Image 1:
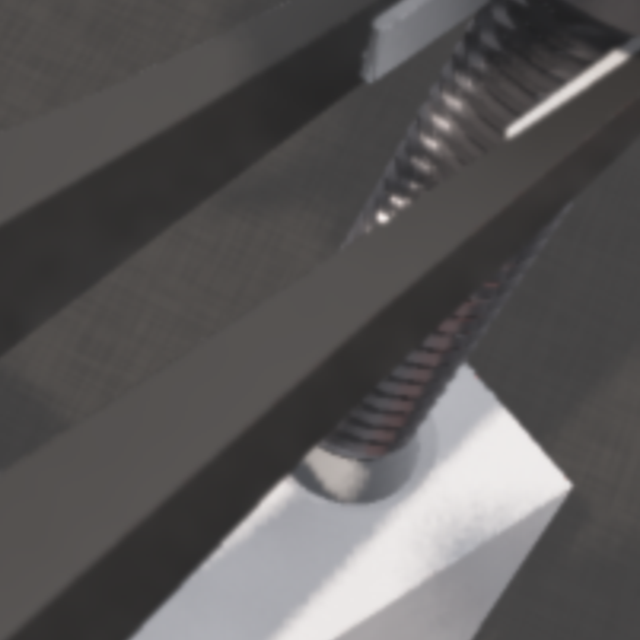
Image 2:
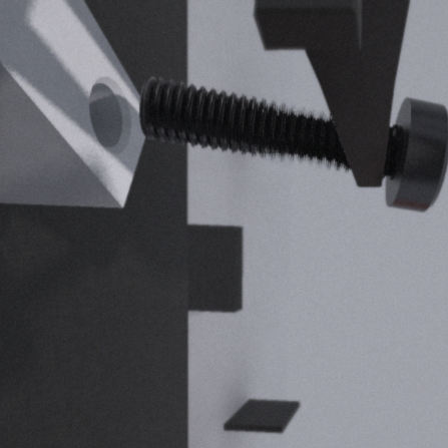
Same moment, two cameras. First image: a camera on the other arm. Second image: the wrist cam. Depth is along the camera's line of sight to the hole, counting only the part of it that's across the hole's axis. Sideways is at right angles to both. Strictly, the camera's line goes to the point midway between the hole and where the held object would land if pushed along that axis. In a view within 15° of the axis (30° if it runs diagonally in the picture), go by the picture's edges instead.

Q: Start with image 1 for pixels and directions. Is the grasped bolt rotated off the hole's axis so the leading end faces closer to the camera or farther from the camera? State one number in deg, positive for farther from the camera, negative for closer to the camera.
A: -12.2

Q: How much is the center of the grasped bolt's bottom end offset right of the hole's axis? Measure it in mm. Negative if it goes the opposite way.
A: -2.1

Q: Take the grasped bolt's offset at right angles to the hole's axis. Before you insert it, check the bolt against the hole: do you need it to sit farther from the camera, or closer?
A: Farther

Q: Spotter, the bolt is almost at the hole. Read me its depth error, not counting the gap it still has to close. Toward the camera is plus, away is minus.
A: +4.9 mm
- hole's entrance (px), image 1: [348, 430]
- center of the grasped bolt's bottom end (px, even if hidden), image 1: [342, 401]
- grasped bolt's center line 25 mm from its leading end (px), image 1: [418, 280]
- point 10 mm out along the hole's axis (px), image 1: [363, 395]
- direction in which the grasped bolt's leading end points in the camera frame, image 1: [-0.22, 0.66, 0.72]
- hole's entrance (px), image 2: [111, 116]
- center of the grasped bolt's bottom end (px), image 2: [147, 107]
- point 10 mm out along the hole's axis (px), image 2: [141, 117]
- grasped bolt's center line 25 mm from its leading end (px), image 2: [228, 122]
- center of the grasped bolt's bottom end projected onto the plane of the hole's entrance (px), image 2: [102, 106]
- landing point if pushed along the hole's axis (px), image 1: [320, 452]

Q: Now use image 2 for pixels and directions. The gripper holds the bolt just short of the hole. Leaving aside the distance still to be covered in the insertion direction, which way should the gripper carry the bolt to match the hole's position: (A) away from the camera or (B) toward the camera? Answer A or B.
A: A

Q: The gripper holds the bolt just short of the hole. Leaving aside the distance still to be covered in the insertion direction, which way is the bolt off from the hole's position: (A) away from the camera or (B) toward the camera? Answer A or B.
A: B
